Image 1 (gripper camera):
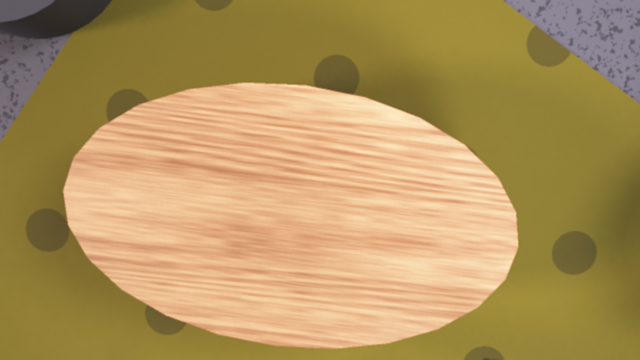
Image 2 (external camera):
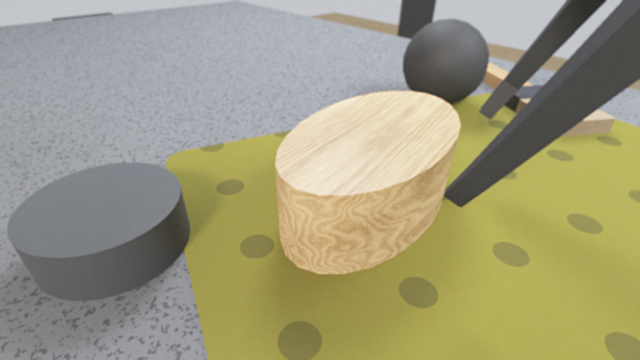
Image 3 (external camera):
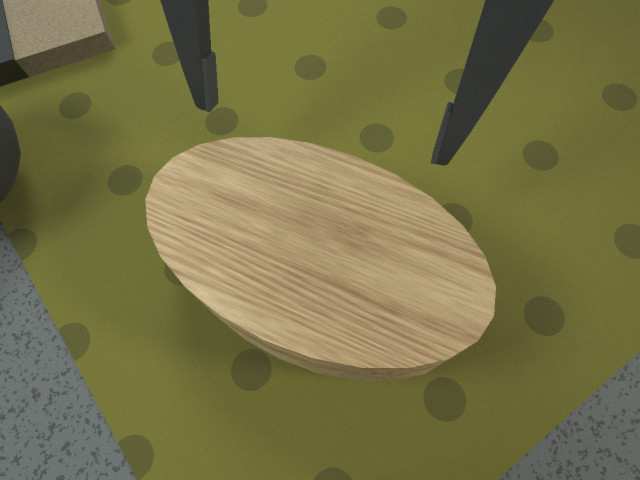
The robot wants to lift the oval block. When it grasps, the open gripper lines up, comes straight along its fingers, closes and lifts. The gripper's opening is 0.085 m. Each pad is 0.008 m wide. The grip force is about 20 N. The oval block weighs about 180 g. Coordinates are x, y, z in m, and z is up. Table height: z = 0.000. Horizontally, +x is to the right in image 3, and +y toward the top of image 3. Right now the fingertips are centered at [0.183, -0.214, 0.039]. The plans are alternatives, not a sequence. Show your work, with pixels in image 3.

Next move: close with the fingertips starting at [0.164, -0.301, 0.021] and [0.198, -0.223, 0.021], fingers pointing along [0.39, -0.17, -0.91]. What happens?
Open fingertips: [264, 376] and [357, 176]
Their height above the table: 0.021 m
Way in: clear.
The fingers overlap it by 0.025 m from their tips.
Width at the pads: 0.071 m
Once gripped, the pads press on it head-on.
Weight: about 180 g
Center of mass: [314, 261]
The pads can hold that.
Answer: It's held firmly, and lifts cleanly.

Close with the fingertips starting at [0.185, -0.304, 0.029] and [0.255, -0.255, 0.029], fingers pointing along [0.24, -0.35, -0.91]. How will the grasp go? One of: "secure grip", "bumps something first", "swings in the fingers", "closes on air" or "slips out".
Open fingertips: [326, 382] and [519, 241]
Their height above the table: 0.029 m
Way in: a finger hits the oval block at [305, 351].
Answer: bumps something first

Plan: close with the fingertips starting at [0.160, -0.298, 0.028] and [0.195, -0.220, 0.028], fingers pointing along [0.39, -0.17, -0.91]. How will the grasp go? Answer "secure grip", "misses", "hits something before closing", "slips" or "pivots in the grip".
Open fingertips: [251, 363] and [349, 160]
Their height above the table: 0.028 m
Way in: clear.
The fingers overlap it by 0.017 m from their tips.
Width at the pads: 0.071 m
Once gripped, the pads press on it about 5° from head-on.
Weight: about 180 g
Center of mass: [314, 261]
The pads can hold that.
Answer: secure grip

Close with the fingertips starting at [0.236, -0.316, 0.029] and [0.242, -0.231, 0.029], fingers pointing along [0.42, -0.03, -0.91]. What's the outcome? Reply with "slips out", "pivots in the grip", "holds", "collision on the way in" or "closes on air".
Open fingertips: [488, 420] and [474, 181]
Their height above the table: 0.029 m
Way in: clear.
The fingers overlap it by 0.016 m from their tips.
They meet a corner or a slope.
That's too steep for friction to hold.
Answer: slips out

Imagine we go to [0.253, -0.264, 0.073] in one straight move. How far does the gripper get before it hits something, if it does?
Path of the gripper's tip: [319, 132] to [576, 210]
Height above the table: 0.039 m to 0.073 m
Nothing is in the way.
Answer: All the way
